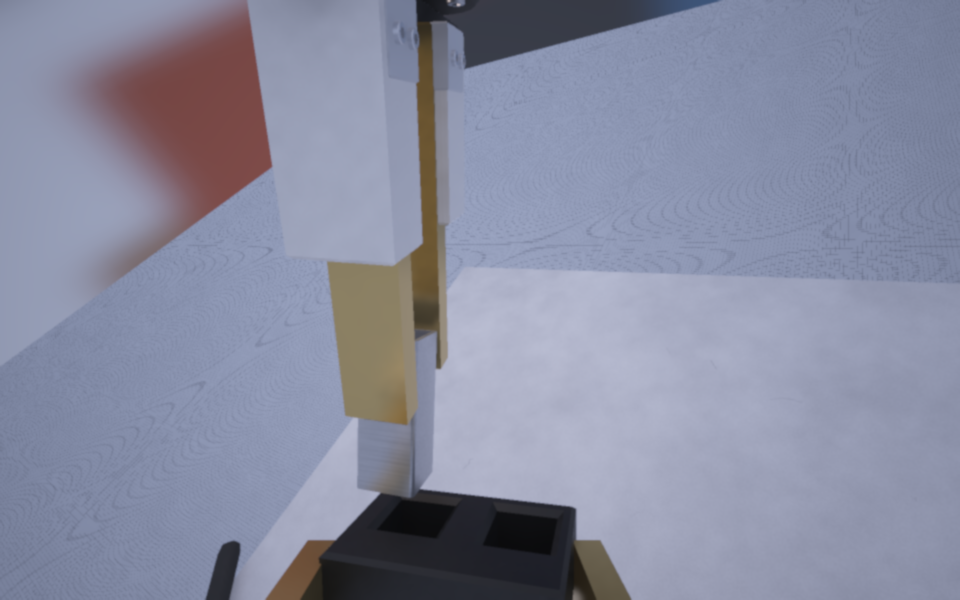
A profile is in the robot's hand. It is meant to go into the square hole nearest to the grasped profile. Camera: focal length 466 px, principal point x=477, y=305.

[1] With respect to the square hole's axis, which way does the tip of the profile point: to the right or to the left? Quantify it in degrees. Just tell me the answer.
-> left, 4 degrees
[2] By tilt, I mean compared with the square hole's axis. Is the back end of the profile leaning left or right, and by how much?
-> Right, 4°
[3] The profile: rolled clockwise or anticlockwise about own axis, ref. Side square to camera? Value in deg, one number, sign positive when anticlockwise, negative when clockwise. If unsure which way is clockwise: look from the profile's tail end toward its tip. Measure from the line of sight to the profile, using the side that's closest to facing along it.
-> -23
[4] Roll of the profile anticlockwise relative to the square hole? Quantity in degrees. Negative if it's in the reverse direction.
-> 2
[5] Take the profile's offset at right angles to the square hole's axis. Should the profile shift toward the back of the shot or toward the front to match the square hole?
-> Toward the front
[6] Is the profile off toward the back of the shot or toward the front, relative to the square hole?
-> Toward the back
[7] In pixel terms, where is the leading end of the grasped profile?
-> x=396, y=478
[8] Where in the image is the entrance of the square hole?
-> x=416, y=512
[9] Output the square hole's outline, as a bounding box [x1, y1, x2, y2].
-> [374, 494, 455, 534]
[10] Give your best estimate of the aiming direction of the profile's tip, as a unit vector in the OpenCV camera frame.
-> [-0.04, 0.99, 0.12]
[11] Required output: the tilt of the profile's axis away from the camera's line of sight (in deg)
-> 63 degrees
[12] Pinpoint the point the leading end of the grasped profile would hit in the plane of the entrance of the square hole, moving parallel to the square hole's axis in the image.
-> x=397, y=509
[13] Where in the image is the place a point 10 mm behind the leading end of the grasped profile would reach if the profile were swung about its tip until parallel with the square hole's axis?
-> x=394, y=450
